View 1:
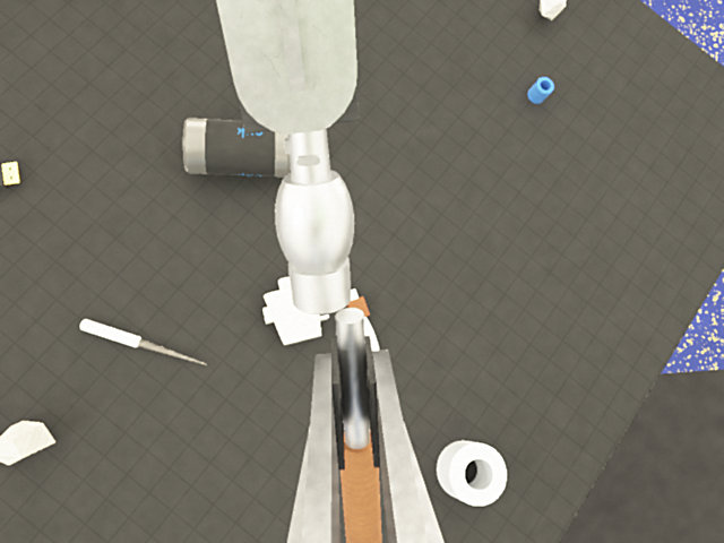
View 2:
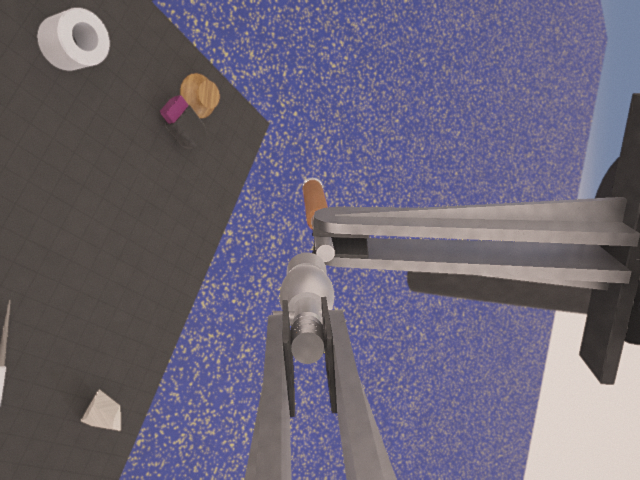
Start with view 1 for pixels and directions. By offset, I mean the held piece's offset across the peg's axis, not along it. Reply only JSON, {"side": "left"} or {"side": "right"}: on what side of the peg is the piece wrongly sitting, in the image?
{"side": "left"}
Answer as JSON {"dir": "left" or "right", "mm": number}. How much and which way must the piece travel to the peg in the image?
{"dir": "right", "mm": 6.2}
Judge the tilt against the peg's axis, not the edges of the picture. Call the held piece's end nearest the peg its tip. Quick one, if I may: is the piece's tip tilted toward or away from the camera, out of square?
Toward
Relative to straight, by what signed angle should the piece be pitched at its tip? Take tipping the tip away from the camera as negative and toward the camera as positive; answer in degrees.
-2°
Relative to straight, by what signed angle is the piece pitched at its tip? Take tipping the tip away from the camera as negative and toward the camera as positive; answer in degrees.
+2°
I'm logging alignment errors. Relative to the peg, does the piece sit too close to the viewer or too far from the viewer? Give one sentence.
It sits too far from the viewer.
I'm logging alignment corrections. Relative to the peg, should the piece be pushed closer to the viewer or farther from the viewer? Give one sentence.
It should be pushed closer to the viewer.
